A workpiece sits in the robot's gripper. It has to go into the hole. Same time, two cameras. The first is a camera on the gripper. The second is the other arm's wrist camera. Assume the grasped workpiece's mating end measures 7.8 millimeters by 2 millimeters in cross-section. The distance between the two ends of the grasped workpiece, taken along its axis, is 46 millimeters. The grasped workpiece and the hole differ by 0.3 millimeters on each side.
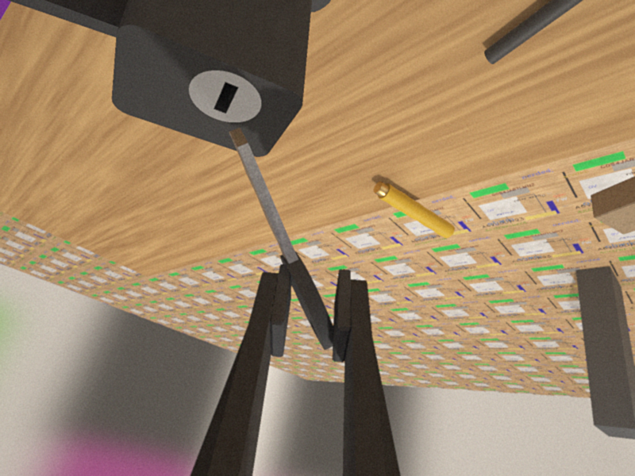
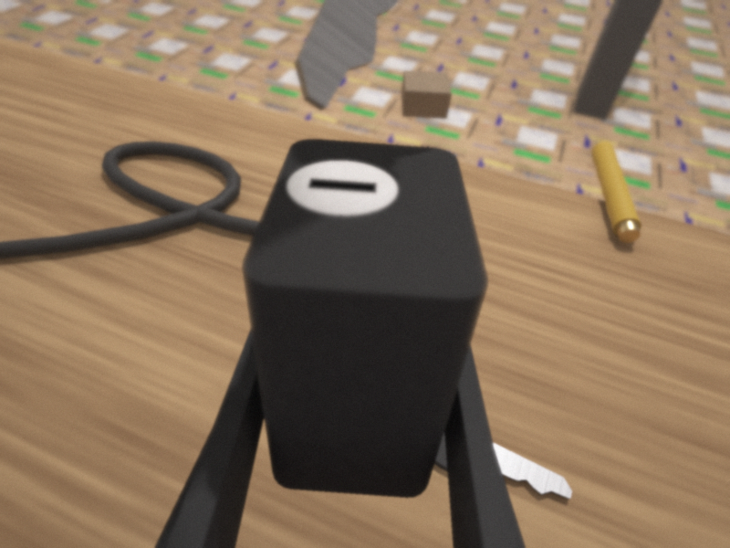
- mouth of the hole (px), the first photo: (225, 98)
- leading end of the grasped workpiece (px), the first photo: (234, 130)
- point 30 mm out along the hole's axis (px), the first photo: (198, 239)
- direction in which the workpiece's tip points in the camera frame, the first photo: [-0.37, -0.89, -0.27]
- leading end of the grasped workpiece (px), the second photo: (315, 103)
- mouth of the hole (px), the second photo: (342, 185)
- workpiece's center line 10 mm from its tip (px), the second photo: (350, 28)
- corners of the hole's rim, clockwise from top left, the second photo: (310, 178), (376, 183), (376, 193), (307, 188)
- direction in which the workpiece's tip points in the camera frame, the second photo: [-0.41, 0.91, -0.06]
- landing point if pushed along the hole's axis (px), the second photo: (316, 176)
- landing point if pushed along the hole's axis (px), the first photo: (241, 90)
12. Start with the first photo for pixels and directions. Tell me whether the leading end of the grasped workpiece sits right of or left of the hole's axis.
right
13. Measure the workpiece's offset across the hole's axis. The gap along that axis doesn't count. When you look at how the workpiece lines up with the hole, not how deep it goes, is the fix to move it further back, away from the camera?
Yes
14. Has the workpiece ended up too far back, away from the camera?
No
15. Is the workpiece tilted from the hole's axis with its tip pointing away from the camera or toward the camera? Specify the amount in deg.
toward, 33°
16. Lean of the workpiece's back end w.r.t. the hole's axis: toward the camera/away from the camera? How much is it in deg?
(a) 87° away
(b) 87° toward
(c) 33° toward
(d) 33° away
d
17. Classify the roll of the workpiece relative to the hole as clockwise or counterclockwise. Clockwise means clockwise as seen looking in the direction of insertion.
counterclockwise
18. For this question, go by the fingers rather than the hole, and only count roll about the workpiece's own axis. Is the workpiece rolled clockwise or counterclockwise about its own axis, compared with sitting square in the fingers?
clockwise
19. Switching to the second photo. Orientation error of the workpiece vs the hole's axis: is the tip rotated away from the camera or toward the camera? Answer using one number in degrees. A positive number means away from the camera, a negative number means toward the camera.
-41
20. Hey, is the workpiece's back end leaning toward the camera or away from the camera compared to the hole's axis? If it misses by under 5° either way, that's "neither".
away
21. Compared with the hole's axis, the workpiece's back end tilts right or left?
right
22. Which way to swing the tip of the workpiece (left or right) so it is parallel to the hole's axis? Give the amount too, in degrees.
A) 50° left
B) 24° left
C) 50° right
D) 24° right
D
